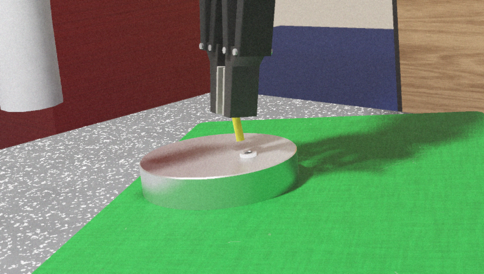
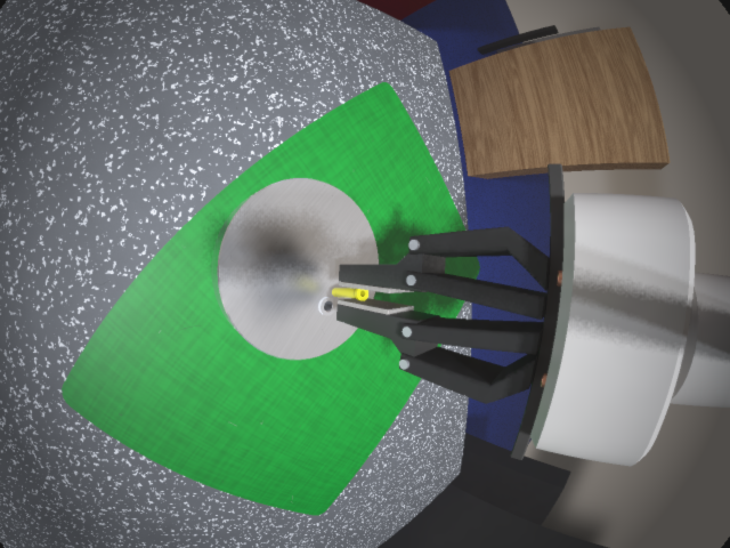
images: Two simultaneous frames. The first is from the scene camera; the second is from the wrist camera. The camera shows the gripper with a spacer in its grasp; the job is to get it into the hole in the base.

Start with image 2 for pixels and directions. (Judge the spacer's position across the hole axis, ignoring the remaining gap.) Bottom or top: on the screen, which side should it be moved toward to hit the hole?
bottom
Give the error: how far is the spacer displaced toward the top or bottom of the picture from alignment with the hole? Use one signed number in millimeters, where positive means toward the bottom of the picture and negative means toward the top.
-10.3 mm
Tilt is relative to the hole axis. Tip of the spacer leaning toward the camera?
No
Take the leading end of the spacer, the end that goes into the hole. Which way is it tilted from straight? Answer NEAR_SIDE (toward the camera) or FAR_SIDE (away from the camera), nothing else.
FAR_SIDE
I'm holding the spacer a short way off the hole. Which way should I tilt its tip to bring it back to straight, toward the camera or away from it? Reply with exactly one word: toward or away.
toward
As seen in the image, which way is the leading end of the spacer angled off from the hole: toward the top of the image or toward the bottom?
bottom
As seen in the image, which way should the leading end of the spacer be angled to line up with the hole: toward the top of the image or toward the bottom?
top
